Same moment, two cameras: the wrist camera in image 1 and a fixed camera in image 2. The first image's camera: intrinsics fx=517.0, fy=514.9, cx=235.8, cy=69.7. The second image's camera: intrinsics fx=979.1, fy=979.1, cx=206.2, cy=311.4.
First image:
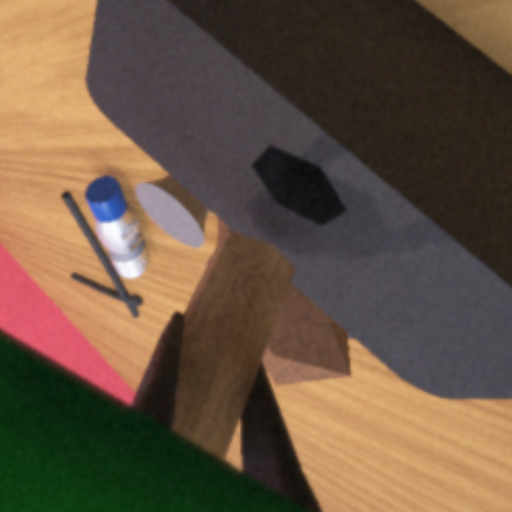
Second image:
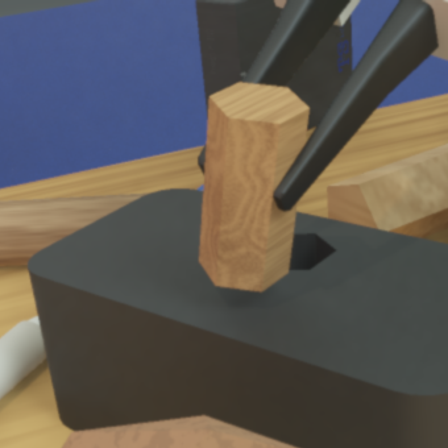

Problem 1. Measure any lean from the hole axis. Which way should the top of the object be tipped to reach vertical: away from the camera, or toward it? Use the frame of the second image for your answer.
away
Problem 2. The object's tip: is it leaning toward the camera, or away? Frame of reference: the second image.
away
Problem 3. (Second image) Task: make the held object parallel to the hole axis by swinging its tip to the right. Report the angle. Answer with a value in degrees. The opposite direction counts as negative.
9
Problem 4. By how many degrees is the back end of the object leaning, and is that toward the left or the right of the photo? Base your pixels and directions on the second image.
9°, toward the right.
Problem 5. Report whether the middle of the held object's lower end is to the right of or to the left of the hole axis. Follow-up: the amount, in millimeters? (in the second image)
9.8 mm left
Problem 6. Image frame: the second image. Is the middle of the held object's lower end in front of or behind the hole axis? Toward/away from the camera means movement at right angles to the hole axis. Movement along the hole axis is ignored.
in front
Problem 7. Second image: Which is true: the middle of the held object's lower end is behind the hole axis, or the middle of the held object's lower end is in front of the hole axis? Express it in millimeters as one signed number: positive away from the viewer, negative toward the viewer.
-19.3
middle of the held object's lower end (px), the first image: (256, 254)
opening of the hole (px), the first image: (296, 186)
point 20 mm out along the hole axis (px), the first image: (236, 271)
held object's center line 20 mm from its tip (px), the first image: (215, 348)
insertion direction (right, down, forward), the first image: [0.57, -0.57, 0.59]
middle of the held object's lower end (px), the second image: (243, 266)
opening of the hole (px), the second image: (289, 251)
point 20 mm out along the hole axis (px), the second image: (283, 165)
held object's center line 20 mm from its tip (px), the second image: (251, 178)
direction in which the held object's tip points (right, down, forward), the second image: [-0.06, 0.81, 0.59]
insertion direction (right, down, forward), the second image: [0.10, 0.87, 0.48]
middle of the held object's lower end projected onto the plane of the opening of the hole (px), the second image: (246, 296)
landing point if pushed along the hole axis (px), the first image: (272, 230)
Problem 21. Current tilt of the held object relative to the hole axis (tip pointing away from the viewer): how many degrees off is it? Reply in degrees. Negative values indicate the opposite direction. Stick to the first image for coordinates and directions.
-2
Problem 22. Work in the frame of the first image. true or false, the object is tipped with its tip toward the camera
true
